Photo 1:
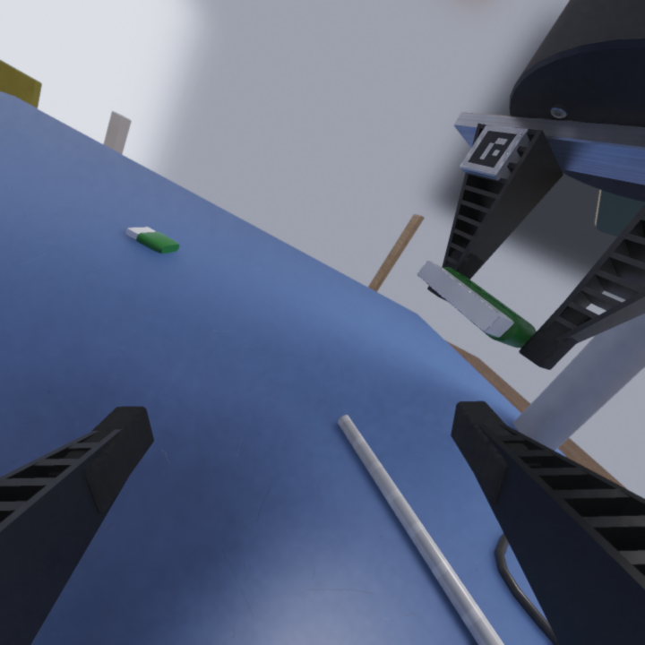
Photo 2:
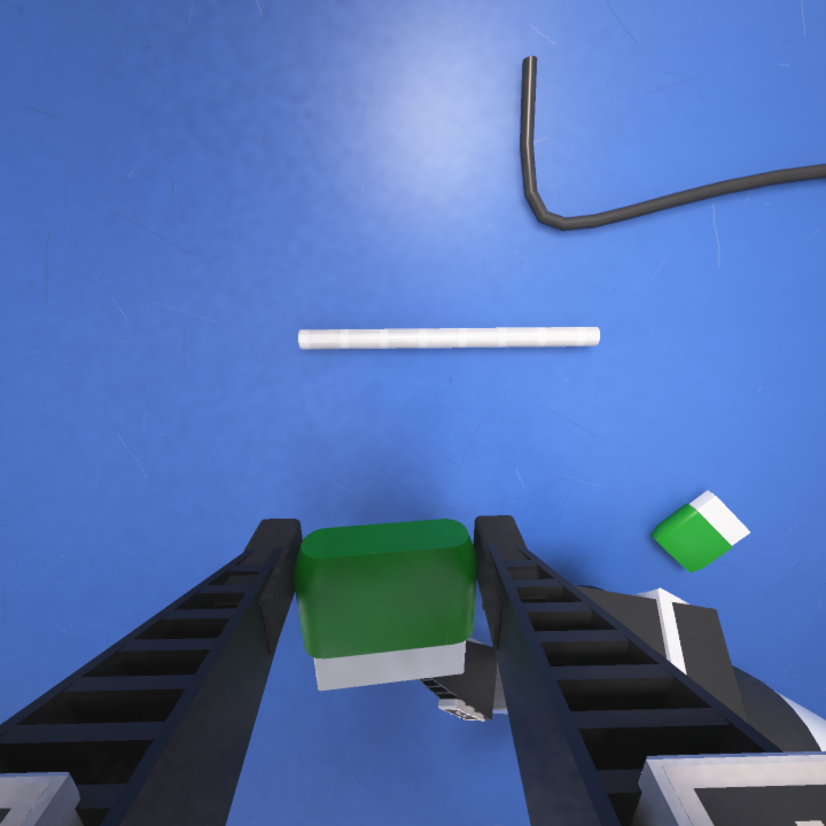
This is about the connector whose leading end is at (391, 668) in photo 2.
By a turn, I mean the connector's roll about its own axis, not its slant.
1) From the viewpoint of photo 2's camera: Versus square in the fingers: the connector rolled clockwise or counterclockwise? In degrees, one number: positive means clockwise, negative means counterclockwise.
-5
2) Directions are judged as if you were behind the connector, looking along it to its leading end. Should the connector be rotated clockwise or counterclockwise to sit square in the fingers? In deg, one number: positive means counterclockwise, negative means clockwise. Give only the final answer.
-5
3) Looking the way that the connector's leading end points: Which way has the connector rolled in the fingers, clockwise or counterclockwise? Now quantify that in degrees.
counterclockwise, 5°
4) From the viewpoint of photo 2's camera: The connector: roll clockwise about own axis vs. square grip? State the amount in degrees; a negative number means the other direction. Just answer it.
-5
